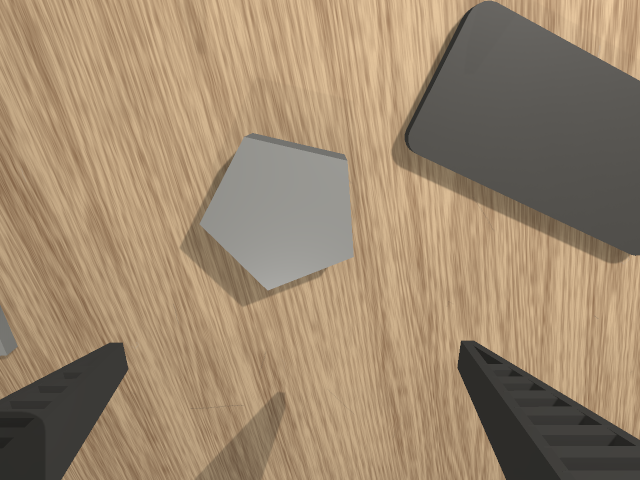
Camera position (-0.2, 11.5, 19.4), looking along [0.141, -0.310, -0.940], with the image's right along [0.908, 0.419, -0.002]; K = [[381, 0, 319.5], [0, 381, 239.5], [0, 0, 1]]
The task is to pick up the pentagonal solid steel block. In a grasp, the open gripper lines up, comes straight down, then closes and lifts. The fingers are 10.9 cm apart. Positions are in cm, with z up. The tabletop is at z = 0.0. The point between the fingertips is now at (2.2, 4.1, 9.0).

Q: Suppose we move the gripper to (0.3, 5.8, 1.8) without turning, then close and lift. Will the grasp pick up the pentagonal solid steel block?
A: Yes.
